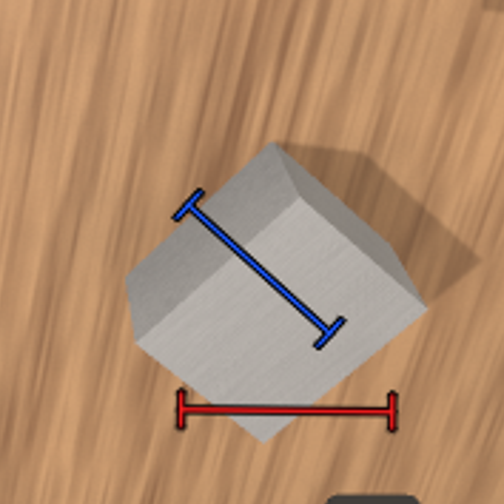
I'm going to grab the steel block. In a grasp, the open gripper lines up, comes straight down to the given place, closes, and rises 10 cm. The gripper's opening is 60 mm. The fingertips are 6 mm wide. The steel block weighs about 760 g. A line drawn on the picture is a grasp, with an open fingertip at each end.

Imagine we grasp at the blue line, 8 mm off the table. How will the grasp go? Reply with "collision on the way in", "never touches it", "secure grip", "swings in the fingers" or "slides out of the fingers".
secure grip
